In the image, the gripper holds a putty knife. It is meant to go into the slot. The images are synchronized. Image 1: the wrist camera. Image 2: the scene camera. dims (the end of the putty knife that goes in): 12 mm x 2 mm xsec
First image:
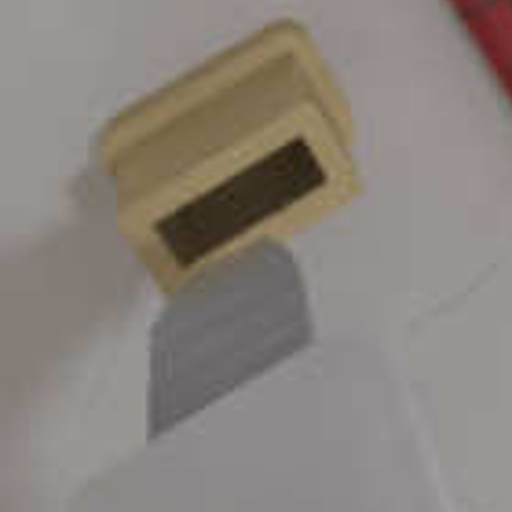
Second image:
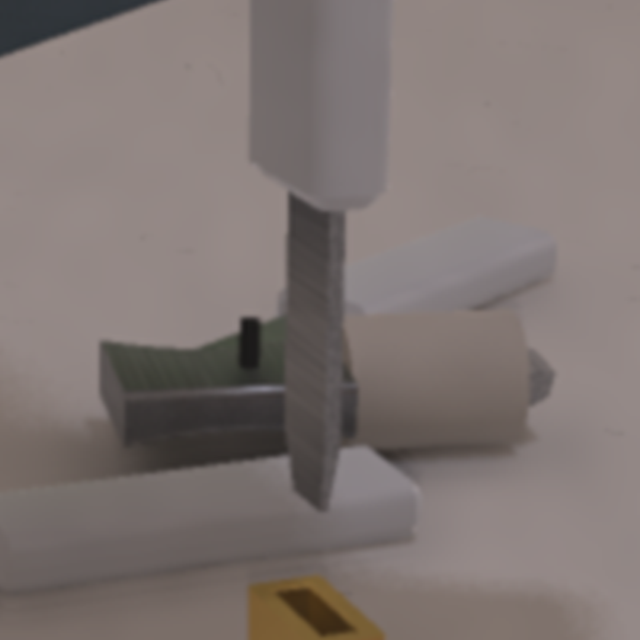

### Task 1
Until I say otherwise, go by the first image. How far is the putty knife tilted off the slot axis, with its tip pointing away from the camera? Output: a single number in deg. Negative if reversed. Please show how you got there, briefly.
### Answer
If it were straight, the putty knife would be seen about 18° from end-on
It's seen about 19° from end-on
Its rear end leans 19 - 18 = 1° farther from the camera, so its tip points closer to the camera
=> -1
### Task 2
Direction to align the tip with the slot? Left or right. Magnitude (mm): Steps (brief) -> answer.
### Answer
Tip at (223, 265), slot at (242, 203)
Gap along the axis ≈ 13.2 mm
Pushed straight in, it lands at (217, 219)
Its miss has a component of 26.4 px left
Scale that way ≈ 11.48 px/mm
Offset = 26.4 / 11.48 = 2.3 mm
=> 2.3 mm right
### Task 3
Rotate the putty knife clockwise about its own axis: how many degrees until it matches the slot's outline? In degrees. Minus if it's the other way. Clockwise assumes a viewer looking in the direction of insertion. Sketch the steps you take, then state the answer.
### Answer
Across its tip, its midline runs from (178, 292) to (267, 239)
Matched to the slot, that would run from (178, 292) to (267, 238)
So it's rolled about 0°
=> 0
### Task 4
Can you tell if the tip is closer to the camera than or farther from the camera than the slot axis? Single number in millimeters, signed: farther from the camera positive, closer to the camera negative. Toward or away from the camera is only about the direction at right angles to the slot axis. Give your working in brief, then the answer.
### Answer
The first image: tip at (223, 265), slot at (242, 203)
The second image: tip at (310, 500), slot at (315, 609)
Let g be the gap along the axis, d the offset away from the first image's camera, and s the offset to the right in the first image
s ≈ -2.3 mm
In the first image it looks 4.5 mm out along the axis: 0.28 g + 0.96 d + 0.02 s = 4.5
In the second image it looks 13.0 mm out along the axis: 0.92 g - 0.02 d - 0.4 s = 13.0
Solving: g = 13.2 mm, d = 0.9 mm
=> 0.9
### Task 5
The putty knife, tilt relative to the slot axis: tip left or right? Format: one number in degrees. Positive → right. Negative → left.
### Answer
1
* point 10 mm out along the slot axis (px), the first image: (247, 237)
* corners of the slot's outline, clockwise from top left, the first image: (154, 225), (301, 137), (328, 182), (182, 270)
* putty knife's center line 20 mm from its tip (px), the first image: (231, 358)
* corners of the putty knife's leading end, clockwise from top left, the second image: (293, 490), (300, 489), (327, 511), (320, 512)
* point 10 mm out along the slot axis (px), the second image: (318, 533)
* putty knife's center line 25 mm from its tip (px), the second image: (314, 296)
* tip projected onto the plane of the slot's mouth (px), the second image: (307, 601)
